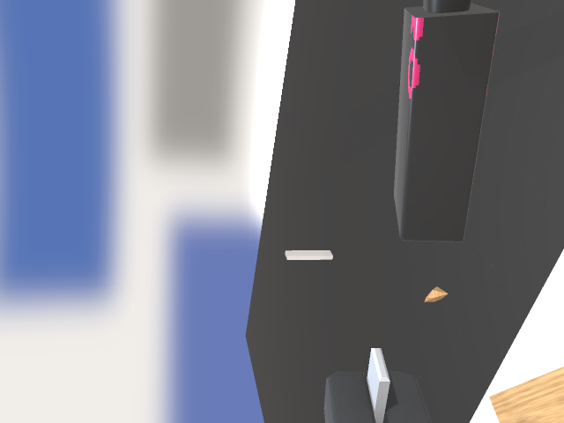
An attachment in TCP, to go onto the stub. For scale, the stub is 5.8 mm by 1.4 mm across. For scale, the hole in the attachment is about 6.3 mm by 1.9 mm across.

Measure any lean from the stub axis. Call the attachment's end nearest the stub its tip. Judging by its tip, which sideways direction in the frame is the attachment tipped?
Right

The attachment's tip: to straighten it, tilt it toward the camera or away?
Toward, by 3°.

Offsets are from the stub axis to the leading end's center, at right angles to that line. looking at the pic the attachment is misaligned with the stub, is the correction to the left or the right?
to the left

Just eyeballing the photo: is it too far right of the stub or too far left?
It's too far right.

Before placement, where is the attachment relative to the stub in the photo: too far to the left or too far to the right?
It's too far to the right.

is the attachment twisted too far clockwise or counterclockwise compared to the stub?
clockwise

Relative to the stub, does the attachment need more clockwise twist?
No.

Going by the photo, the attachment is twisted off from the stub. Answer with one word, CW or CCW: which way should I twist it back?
CCW
